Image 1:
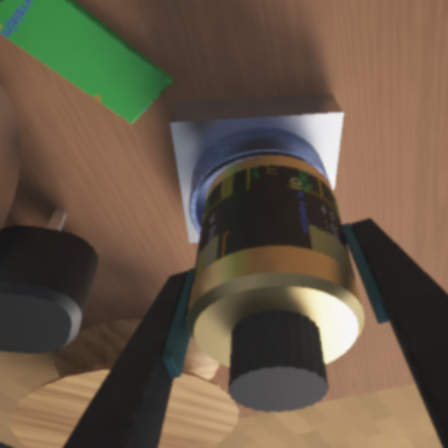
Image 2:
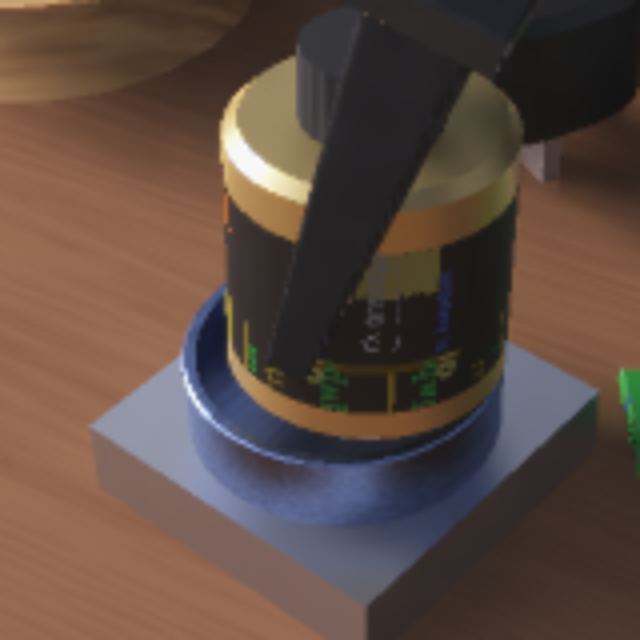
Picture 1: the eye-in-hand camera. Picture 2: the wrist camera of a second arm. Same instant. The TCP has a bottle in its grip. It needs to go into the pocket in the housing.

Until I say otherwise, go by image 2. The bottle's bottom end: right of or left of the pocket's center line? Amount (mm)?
Right, 3.8 mm
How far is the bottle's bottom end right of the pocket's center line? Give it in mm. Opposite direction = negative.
+3.8
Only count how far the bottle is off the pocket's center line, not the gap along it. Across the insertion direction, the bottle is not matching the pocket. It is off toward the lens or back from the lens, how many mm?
Toward the lens, 6.2 mm.
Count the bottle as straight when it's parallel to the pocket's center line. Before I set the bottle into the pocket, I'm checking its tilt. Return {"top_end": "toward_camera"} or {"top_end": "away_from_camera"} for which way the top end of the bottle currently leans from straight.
{"top_end": "away_from_camera"}
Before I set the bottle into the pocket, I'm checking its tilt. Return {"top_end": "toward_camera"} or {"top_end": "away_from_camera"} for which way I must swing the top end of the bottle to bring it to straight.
{"top_end": "toward_camera"}
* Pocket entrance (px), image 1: (262, 209)
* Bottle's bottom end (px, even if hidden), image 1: (270, 202)
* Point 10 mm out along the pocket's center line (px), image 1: (265, 230)
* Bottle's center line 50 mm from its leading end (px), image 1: (276, 358)
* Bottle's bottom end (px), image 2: (366, 356)
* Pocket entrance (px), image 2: (342, 348)
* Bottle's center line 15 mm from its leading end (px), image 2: (368, 279)
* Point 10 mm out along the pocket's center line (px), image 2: (340, 302)
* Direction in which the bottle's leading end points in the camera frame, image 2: [0.02, 0.79, 0.62]
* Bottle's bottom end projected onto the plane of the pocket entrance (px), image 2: (366, 374)
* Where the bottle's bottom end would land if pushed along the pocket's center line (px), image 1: (268, 194)
